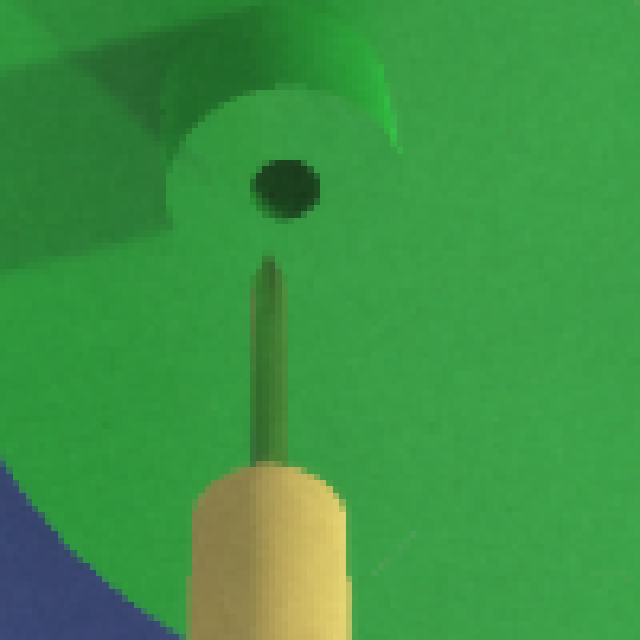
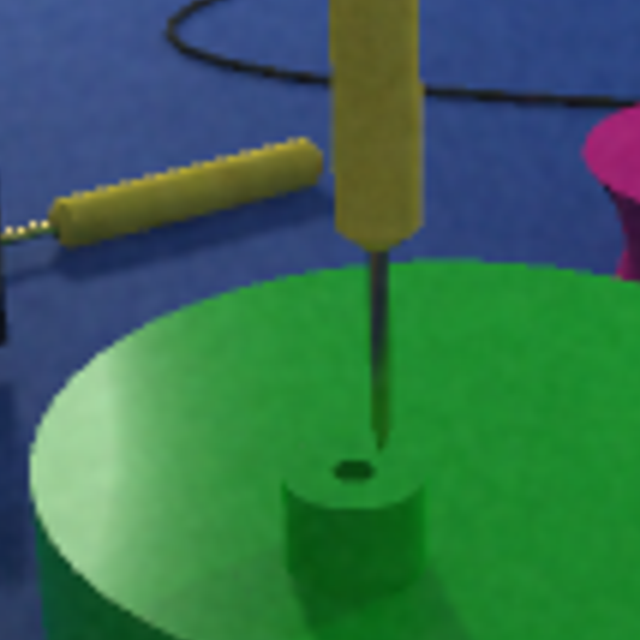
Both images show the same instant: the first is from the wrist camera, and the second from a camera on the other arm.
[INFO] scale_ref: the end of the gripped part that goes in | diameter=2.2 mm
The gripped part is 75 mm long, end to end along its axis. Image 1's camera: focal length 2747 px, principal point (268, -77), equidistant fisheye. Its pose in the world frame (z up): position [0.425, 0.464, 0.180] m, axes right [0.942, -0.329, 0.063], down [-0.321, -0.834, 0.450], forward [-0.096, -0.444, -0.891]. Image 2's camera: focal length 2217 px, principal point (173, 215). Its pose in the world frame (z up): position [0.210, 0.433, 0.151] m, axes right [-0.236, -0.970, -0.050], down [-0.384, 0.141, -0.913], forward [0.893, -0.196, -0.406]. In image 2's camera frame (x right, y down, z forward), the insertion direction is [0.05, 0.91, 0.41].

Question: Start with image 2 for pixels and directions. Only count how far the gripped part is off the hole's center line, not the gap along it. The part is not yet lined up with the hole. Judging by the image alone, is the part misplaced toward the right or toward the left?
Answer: Toward the right
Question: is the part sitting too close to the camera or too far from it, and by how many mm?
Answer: too close to the camera, 1.3 mm
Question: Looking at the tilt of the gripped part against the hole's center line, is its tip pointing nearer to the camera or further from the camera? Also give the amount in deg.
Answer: further, 3.6°
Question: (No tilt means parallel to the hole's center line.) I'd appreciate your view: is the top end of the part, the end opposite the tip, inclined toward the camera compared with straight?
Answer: Yes
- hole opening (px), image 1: (285, 189)
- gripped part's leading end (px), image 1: (268, 255)
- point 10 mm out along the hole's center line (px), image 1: (296, 277)
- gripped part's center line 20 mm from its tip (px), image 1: (268, 447)
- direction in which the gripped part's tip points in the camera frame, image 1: [0.00, -0.45, 0.89]
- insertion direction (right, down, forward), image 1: [-0.06, -0.45, 0.89]
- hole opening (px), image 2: (353, 471)
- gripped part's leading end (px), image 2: (381, 452)
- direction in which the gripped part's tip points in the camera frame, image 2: [0.06, 0.89, 0.46]
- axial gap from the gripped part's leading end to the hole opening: 3.0 mm
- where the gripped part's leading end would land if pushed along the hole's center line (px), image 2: (382, 477)
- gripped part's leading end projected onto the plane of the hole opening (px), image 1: (265, 229)
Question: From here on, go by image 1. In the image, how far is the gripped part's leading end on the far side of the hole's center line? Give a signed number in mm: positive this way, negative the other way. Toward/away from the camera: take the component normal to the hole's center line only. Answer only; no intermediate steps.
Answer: 2.8
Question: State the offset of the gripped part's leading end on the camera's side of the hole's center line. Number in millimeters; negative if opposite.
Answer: -2.8
